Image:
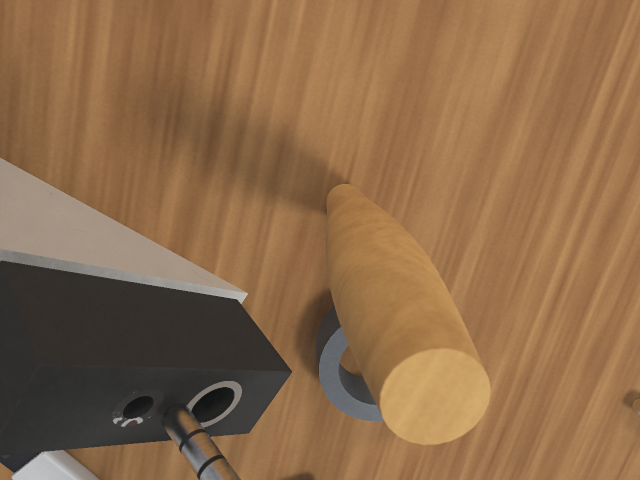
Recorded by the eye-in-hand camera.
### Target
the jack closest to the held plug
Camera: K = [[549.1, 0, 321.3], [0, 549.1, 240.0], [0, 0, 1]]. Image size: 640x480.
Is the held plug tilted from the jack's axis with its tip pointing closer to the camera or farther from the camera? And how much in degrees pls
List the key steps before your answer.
If it were straight, the held plug would be seen about 57° from end-on
It's seen about 55° from end-on
Its back end leans 57 - 55 = 2° closer to the camera, so its tip points farther from the camera
Final answer: Farther, 2°
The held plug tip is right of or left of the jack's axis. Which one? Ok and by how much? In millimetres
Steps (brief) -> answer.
Tip at (172, 412), jack at (138, 407)
Gap along the axis ≈ 2.5 mm
Pushed straight in, it lands at (168, 403)
Its miss has a component of 28.1 px right
Scale that way ≈ 4.99 px/mm
Offset = 28.1 / 4.99 = 5.6 mm
Final answer: Right, 5.6 mm
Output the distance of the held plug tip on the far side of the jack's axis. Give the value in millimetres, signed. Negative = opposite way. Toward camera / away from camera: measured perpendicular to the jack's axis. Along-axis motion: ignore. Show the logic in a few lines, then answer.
Tip at (172, 412), jack at (138, 407)
Gap along the axis ≈ 2.5 mm
Pushed straight in, it lands at (168, 403)
Its miss has a component of 11.6 px farther from the camera
Scale that way ≈ 2.63 px/mm
Offset = 11.6 / 2.63 = 4.4 mm
Final answer: +4.4
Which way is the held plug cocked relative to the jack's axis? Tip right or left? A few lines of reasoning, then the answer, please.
Tip at (172, 412)
10 mm back along its center line: (195, 444)
If it were straight, that would be at (192, 448)
The difference has a component of 4.5 px right
At about 5.16 px/mm, that's 4.5 / 5.16 = 0.9 mm
Its back end leans asin(0.9 / 10) = 5° that way, so its tip points left
Final answer: Left
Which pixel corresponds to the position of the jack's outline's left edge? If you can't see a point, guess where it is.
(123, 415)
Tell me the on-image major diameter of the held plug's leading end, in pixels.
22 px
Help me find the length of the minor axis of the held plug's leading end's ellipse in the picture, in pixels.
12 px
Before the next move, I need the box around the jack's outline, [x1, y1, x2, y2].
[122, 395, 153, 418]
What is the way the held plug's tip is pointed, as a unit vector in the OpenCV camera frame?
[-0.63, -0.48, 0.60]
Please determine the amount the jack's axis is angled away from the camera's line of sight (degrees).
55°
